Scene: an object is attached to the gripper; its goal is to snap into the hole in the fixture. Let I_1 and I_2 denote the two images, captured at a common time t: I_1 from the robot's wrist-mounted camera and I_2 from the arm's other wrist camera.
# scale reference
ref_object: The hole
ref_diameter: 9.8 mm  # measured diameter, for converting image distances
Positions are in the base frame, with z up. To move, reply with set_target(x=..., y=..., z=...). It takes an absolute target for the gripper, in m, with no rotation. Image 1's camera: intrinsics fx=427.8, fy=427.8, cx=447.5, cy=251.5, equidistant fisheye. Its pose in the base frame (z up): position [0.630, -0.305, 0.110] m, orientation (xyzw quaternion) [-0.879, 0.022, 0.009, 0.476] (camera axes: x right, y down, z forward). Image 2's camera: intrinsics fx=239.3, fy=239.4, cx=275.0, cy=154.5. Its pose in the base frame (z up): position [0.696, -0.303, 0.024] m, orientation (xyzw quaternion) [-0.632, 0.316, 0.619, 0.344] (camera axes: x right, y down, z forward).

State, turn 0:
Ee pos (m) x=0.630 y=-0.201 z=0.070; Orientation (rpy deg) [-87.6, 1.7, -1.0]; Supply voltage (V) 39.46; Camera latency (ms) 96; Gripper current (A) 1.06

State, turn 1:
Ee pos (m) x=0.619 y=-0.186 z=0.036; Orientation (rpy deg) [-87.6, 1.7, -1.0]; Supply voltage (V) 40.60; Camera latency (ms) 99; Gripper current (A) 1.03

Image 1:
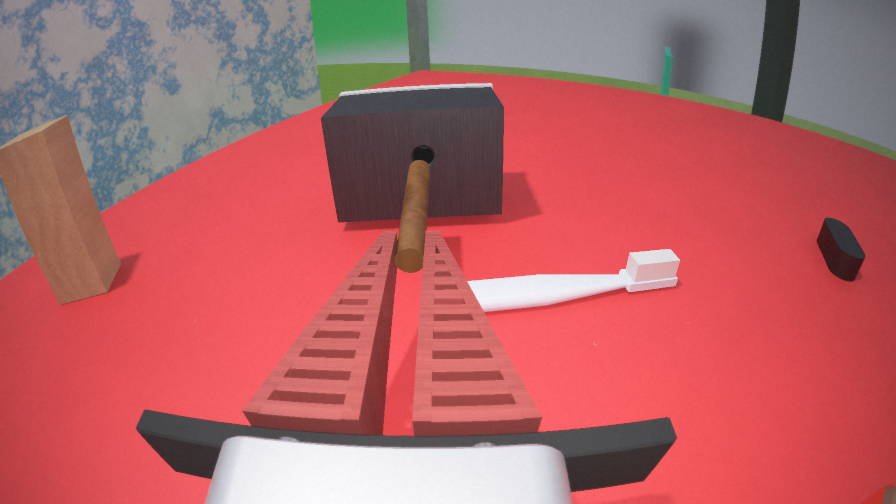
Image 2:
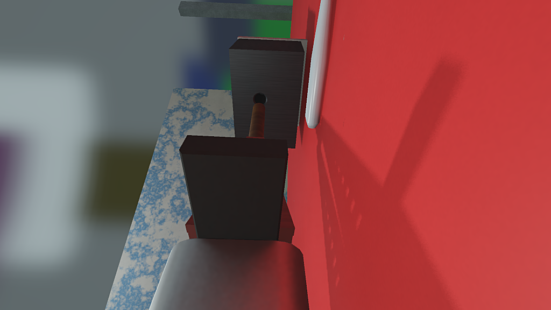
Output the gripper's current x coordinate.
0.619
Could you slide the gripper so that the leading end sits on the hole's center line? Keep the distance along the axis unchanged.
set_target(x=0.620, y=-0.186, z=0.036)
